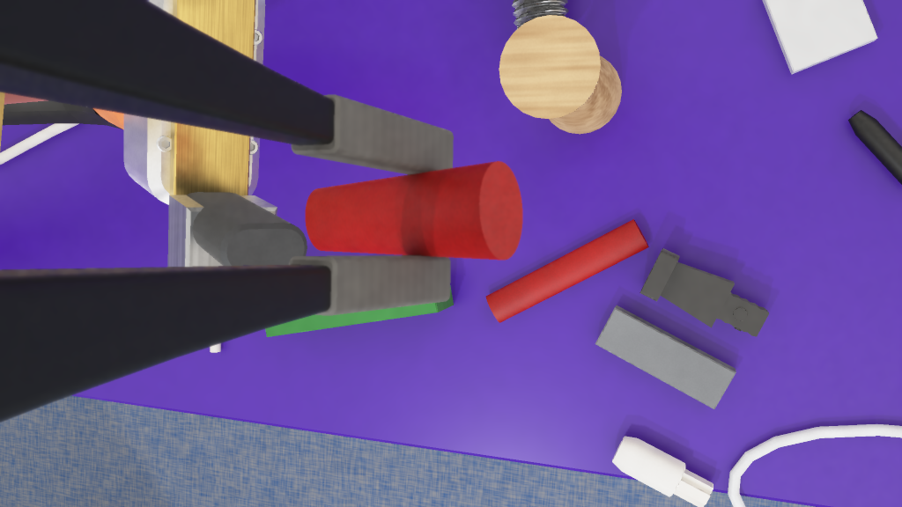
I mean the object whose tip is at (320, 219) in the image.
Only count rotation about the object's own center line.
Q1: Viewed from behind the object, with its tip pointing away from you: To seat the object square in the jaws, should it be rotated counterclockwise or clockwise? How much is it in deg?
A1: Clockwise, 6 deg
